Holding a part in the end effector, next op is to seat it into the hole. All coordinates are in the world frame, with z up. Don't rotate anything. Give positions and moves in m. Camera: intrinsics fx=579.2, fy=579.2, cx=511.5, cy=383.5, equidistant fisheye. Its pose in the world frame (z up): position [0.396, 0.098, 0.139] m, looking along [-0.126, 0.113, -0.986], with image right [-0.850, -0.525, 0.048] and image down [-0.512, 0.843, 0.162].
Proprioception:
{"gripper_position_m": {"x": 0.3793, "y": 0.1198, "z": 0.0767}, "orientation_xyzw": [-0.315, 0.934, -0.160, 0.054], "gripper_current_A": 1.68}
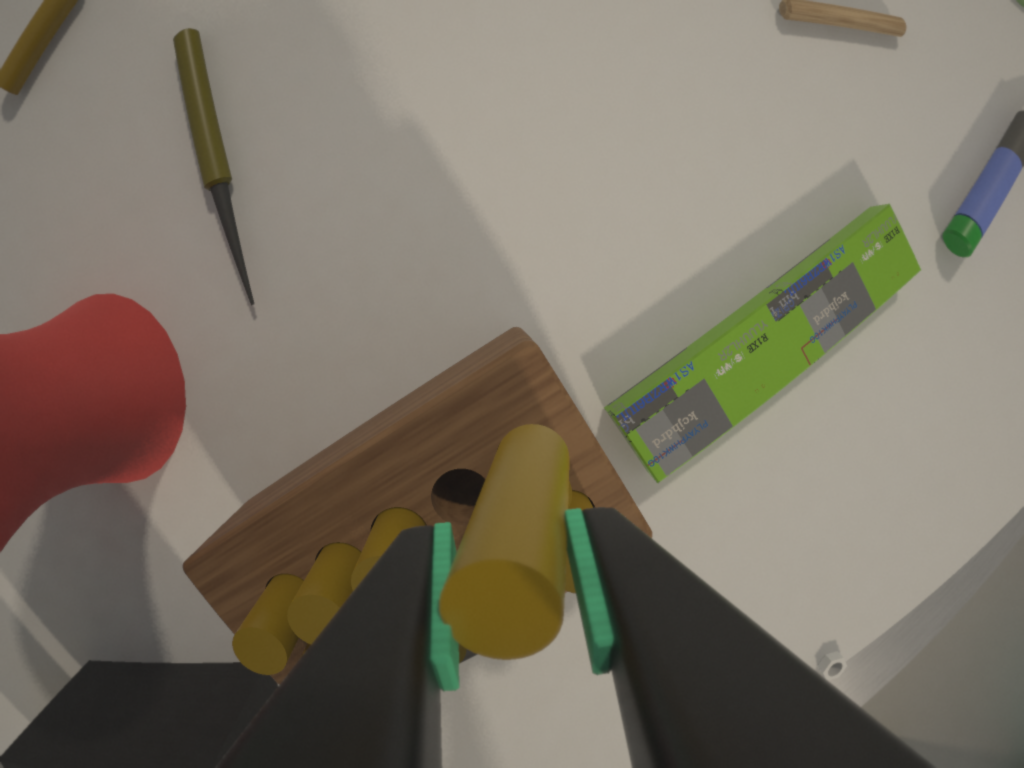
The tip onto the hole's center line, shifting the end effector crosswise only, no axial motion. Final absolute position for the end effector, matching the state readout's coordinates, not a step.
{"x": 0.3819, "y": 0.1391, "z": 0.0767}
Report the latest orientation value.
[-0.315, 0.934, -0.160, 0.054]
